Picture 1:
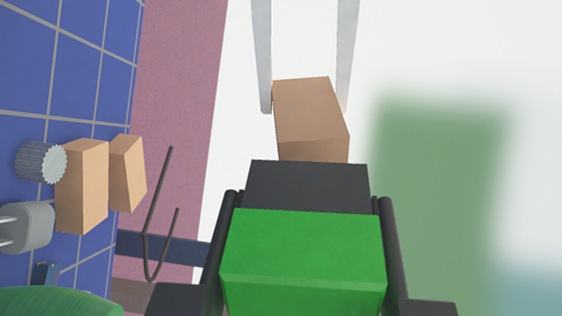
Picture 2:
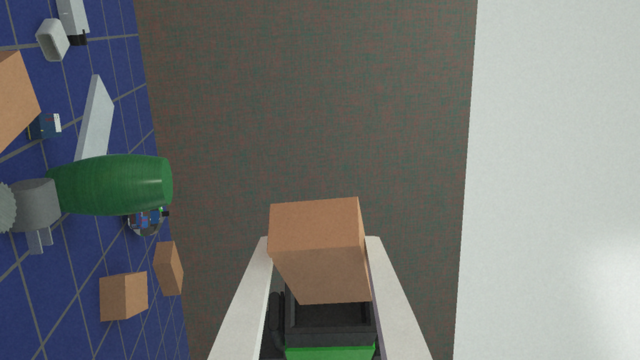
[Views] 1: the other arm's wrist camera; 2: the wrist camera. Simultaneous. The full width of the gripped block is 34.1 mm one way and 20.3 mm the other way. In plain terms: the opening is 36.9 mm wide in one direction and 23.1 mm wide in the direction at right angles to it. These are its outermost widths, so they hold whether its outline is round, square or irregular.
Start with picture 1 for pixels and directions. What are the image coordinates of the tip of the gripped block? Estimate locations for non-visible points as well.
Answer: (314, 156)
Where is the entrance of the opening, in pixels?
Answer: (307, 190)
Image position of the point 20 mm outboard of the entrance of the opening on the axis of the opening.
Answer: (309, 160)
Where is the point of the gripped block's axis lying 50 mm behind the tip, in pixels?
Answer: (302, 102)
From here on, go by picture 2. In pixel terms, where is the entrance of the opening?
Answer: (329, 300)
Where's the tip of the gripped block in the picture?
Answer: (335, 282)
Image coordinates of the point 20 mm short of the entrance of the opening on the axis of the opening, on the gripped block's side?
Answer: (330, 287)
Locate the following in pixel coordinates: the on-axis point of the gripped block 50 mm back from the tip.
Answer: (317, 236)
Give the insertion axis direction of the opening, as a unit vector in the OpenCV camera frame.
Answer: [0.00, 0.55, 0.84]
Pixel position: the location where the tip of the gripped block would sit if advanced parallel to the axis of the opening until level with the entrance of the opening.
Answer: (334, 299)
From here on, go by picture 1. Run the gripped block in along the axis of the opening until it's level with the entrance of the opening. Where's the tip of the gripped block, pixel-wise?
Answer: (312, 191)
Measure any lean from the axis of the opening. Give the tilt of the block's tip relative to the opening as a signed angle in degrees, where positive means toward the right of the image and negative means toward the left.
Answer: +9°
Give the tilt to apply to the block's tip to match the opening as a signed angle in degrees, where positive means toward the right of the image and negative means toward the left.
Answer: -9°
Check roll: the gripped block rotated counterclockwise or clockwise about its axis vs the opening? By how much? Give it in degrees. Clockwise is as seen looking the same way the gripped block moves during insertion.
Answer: clockwise, 1°
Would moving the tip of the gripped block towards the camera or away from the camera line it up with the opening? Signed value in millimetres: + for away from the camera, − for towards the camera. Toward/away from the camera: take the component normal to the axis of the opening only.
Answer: -0.7
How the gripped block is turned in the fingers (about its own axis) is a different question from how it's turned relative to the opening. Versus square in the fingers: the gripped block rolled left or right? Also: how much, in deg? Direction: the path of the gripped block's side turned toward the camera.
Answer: 0°
